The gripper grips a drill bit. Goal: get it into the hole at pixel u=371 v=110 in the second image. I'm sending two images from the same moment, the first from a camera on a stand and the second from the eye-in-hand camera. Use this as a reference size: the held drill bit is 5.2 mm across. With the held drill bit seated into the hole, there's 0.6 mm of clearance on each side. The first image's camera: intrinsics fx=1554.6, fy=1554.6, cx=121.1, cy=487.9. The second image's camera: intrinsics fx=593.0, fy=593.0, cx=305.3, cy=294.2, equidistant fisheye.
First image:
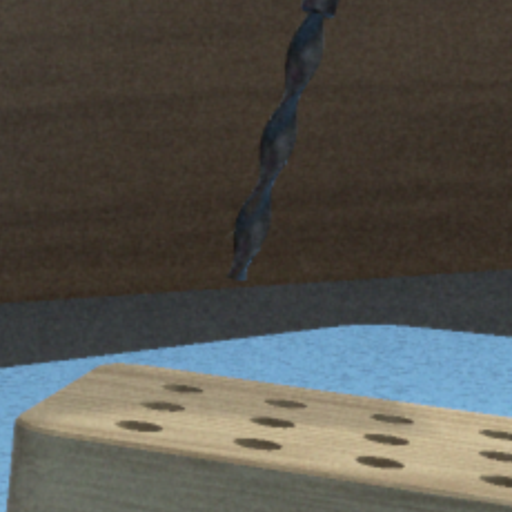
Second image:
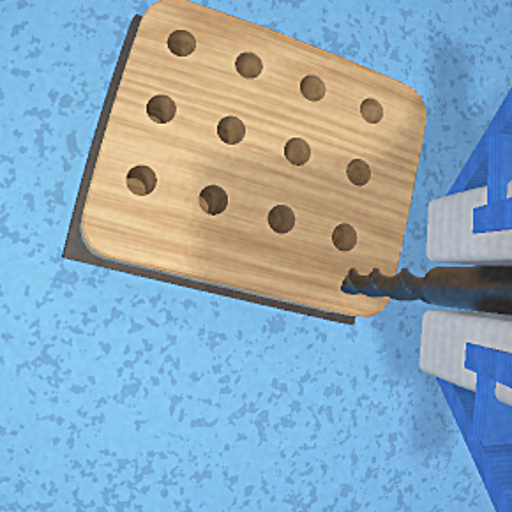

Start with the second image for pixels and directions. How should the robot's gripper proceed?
Swing the drill bit's tail end 3 deg down in the image and 9 deg farther from the camera, pivoting on its leading end. Move the drill bit 34 mm up in the image and 24 mm farther from the camera. Then guide it straight in.
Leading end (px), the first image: (236, 278)
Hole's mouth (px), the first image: (139, 426)
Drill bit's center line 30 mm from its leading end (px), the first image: (295, 82)
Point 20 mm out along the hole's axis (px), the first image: (156, 271)
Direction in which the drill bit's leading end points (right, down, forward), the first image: [-0.28, 0.93, 0.24]
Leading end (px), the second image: (349, 280)
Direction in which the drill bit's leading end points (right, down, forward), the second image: [-0.22, -0.04, 0.97]
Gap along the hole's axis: 16 mm
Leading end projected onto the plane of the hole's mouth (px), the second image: (316, 279)
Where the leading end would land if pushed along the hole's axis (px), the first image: (223, 382)
